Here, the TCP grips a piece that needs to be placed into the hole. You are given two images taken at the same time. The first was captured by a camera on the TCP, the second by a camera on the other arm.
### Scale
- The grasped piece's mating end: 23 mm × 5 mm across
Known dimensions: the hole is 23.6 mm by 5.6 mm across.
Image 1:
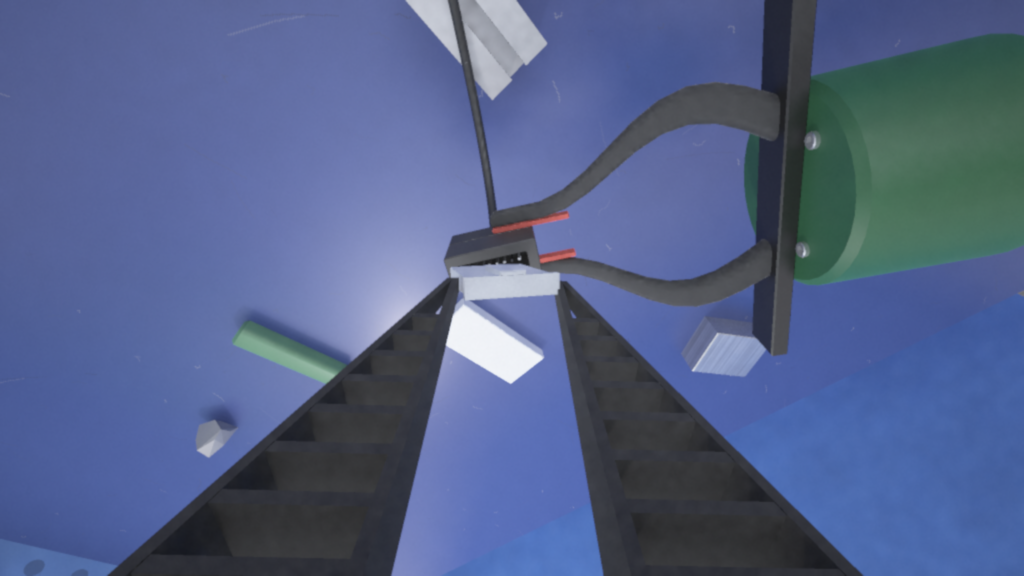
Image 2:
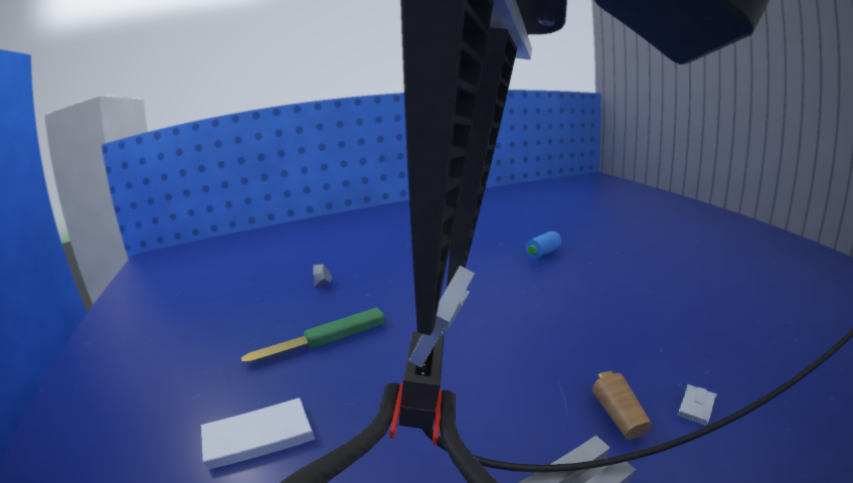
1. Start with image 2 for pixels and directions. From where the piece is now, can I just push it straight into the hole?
No. Swing the piece's tail end 12° to the left and 19° away from the viewer, pivoting on its leading end. Roll it 15° anticlockwise, as seen from its tail end. Move the piece 2 mm toward the viewer. Then guide it straight in.
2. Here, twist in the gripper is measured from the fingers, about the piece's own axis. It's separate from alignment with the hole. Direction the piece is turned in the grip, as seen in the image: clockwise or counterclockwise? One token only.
counterclockwise
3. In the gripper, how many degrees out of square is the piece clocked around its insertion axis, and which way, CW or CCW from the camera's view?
3° CCW
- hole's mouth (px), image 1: [493, 266]
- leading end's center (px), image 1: [487, 273]
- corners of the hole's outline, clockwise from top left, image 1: [456, 266], [526, 250], [530, 266], [461, 281]
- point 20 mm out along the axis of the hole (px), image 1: [491, 293]
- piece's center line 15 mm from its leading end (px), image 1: [499, 279]
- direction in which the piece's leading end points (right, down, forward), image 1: [-0.28, -0.14, 0.95]
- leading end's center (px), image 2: [427, 342]
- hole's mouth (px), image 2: [425, 355]
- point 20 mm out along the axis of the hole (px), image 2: [432, 308]
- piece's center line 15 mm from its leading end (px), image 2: [440, 318]
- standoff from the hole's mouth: 5 mm
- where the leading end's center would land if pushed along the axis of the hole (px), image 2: [426, 352]
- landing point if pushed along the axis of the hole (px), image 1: [487, 267]
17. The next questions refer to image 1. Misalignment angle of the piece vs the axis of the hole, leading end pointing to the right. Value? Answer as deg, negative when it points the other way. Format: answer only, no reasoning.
-14
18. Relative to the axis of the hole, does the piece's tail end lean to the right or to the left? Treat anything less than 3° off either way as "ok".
right
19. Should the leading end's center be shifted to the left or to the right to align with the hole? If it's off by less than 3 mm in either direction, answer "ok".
ok
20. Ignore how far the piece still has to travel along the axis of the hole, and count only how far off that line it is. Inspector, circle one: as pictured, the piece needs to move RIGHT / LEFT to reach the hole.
Right
